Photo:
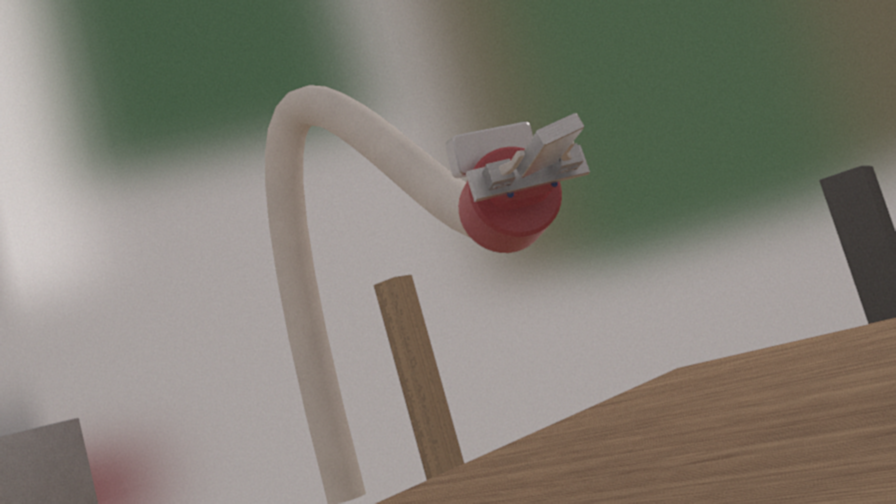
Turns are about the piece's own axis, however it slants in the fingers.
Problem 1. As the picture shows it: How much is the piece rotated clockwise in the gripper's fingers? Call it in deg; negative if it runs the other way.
-12
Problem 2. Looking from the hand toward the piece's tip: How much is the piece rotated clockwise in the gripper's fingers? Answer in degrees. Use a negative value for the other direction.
12
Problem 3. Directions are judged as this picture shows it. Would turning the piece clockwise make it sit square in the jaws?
yes
